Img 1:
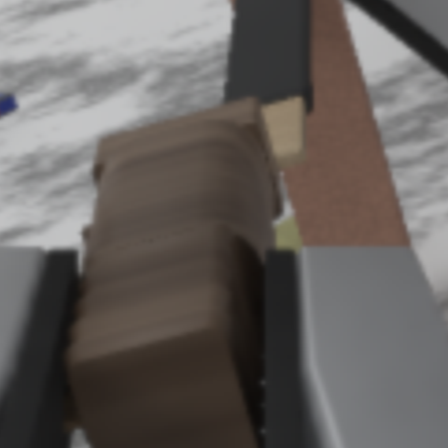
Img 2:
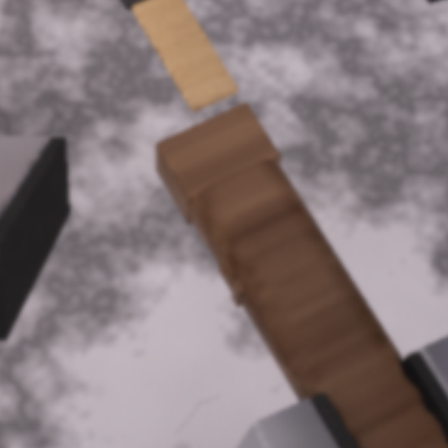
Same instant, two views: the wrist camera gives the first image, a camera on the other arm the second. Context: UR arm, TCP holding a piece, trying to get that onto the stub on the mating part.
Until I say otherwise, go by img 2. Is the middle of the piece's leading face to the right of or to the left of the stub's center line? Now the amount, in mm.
5 mm left

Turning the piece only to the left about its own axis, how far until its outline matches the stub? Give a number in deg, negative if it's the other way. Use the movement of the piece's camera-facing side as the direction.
+1

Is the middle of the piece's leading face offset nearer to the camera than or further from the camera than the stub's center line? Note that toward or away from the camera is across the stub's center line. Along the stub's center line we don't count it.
nearer

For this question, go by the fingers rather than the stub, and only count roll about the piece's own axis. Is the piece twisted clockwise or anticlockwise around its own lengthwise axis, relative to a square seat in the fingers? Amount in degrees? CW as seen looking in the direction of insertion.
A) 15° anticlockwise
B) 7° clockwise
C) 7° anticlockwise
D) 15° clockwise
A

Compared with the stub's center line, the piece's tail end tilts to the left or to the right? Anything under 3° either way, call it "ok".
ok

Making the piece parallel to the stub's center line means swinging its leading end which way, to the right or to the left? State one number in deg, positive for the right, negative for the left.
+1
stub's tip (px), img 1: (264, 166)
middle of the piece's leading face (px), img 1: (190, 162)
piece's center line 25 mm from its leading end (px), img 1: (182, 239)
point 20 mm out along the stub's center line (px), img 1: (261, 226)
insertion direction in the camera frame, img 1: [0.01, -0.32, 0.95]
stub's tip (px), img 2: (215, 101)
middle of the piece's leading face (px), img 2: (200, 136)
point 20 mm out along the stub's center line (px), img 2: (280, 207)
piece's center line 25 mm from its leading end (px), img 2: (286, 275)
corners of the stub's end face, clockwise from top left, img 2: (193, 108), (238, 88), (238, 93), (193, 114)
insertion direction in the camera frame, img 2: [-0.49, -0.79, 0.36]
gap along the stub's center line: 6 mm
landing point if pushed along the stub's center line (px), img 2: (181, 104)
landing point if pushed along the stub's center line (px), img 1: (193, 145)
